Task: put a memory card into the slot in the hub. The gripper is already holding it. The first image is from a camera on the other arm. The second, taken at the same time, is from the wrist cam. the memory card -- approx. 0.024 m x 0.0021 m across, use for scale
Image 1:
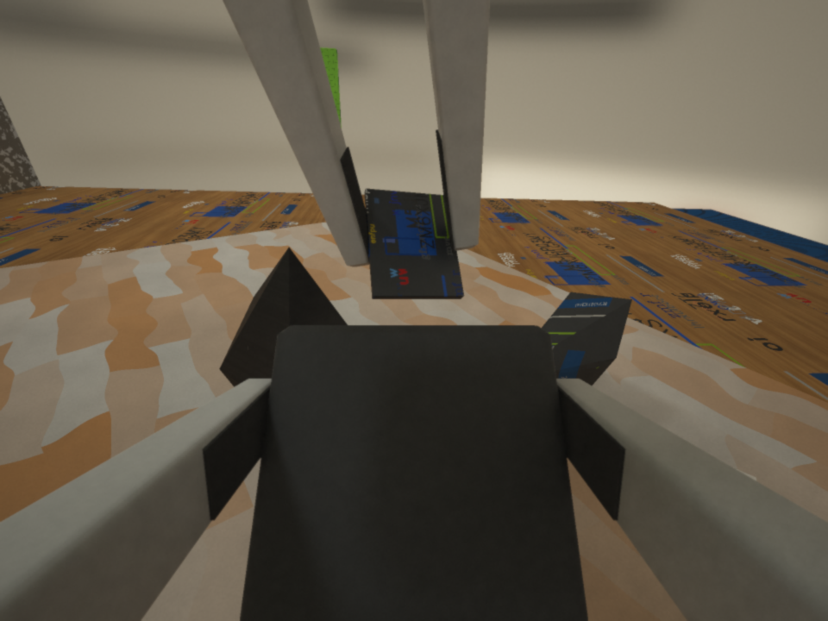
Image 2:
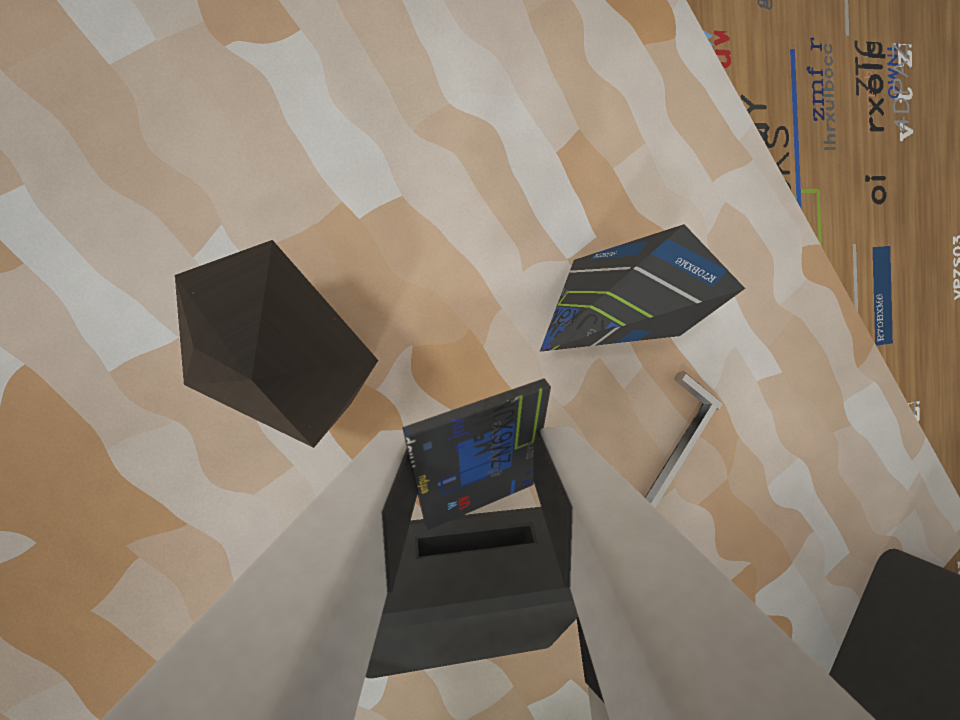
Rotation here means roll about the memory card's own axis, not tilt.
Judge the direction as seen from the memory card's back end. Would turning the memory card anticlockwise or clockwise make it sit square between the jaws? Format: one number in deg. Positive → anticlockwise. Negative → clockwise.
-22.7

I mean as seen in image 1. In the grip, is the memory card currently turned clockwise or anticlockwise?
Clockwise

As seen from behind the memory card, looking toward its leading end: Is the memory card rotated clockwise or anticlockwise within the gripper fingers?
Anticlockwise

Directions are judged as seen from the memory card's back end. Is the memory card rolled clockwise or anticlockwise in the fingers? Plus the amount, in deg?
Anticlockwise, 22.7°
